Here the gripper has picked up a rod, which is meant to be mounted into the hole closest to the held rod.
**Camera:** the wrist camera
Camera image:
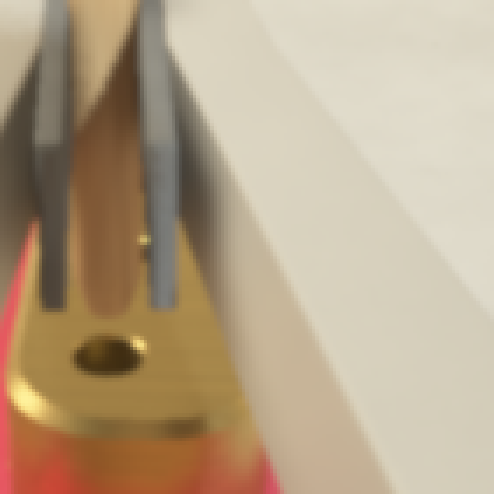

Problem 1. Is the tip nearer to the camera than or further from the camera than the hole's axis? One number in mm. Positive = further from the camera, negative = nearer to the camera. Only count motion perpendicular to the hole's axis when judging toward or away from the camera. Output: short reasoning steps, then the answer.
Tip at (108, 306), hole at (108, 355)
Gap along the axis ≈ 7.8 mm
Pushed straight in, it lands at (108, 377)
Its miss has a component of 22.1 px nearer to the camera
Scale that way ≈ 5.94 px/mm
Offset = 22.1 / 5.94 = 3.7 mm
Final answer: -3.7
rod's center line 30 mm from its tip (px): (104, 9)
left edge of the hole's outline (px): (72, 355)
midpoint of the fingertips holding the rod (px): (104, 36)
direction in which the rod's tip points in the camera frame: [0.01, 0.92, 0.39]
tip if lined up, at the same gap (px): (107, 285)
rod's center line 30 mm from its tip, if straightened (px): (104, 9)
